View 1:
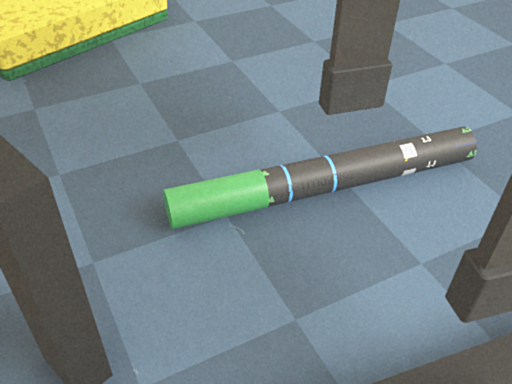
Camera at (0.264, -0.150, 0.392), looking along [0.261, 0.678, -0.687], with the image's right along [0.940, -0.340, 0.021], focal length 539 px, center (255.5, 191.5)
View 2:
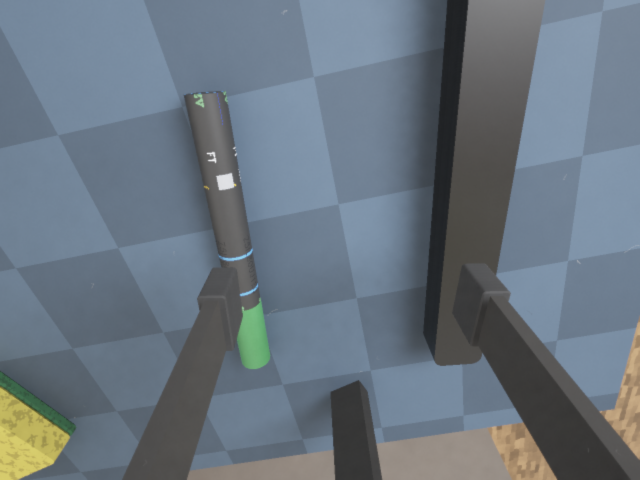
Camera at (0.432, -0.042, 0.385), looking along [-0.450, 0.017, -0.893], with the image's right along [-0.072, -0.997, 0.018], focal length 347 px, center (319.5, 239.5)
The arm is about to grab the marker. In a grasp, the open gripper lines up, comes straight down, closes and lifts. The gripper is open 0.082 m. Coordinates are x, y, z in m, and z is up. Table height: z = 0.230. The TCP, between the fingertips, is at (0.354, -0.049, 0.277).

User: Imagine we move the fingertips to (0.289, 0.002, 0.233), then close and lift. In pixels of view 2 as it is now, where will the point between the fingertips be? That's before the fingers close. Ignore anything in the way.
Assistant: (257, 346)

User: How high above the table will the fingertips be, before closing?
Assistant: 0.003 m

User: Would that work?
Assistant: Yes

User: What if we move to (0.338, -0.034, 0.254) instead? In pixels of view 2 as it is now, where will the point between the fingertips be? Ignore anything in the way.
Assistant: (311, 294)
